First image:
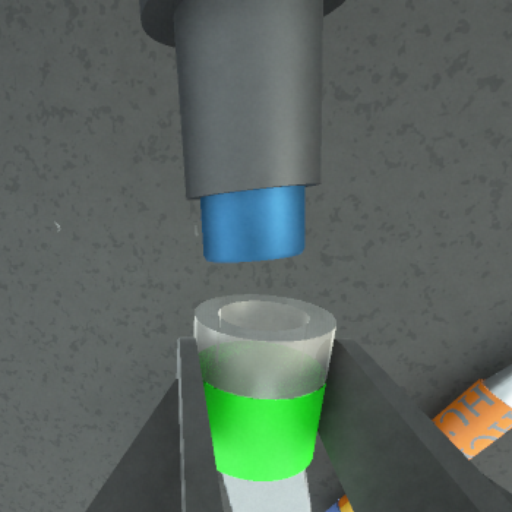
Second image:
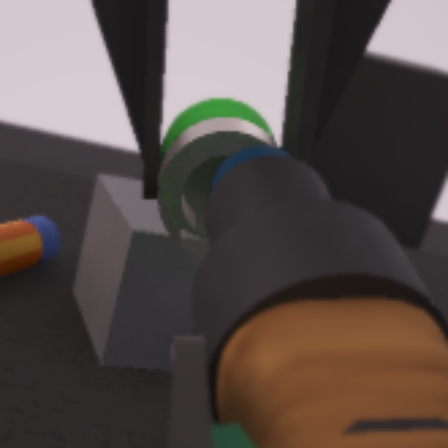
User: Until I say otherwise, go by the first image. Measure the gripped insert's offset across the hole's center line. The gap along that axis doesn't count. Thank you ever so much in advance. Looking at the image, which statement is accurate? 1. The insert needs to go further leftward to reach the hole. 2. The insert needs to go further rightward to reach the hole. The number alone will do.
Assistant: 2
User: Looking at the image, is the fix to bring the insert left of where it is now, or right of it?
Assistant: The fix is to bring it right.
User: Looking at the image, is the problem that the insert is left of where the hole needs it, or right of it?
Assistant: It's left of it.
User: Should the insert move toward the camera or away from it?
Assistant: away
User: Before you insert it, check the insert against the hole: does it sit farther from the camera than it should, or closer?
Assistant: Closer
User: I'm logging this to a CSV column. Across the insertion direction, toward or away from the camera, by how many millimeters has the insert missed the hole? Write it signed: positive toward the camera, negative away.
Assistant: 8
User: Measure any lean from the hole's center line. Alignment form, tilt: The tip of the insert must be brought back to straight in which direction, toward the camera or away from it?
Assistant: The tip must be brought back 6° away from the camera.
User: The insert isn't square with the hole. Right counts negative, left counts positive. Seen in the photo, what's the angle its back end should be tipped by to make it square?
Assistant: -7°
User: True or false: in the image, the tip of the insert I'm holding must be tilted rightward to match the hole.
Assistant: False
